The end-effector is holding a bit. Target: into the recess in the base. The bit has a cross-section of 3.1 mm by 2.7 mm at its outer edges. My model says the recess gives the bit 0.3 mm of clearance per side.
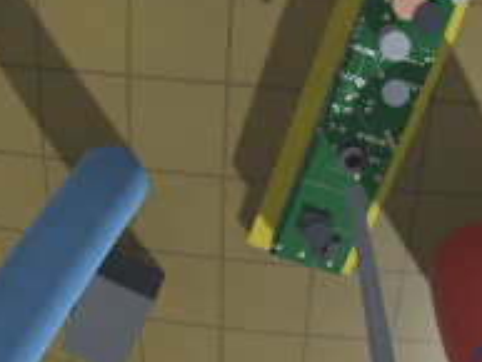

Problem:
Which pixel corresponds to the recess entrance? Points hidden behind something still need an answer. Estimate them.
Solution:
[352, 161]

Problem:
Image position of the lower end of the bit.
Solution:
[353, 189]

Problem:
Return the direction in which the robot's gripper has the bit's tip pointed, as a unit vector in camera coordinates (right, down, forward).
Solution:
[0.00, -0.24, 0.97]

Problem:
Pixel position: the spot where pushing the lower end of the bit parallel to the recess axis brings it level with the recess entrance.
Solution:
[351, 174]

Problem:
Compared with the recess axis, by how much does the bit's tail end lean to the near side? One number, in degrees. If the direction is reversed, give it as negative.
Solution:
2

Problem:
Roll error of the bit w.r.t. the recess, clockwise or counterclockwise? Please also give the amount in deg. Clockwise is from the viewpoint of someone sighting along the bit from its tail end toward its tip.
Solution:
Unclear from this view: somewhere between 15° clockwise and 32° counterclockwise. A closer look or another angle would help.

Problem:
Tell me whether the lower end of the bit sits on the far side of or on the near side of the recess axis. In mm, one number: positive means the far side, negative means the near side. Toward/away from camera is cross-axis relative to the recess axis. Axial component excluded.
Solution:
3.1

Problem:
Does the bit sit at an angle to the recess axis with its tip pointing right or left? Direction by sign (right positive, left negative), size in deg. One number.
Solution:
-1

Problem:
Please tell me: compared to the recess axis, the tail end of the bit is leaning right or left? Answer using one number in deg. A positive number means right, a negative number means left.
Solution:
1

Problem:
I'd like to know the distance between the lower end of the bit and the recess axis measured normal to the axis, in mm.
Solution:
3.2
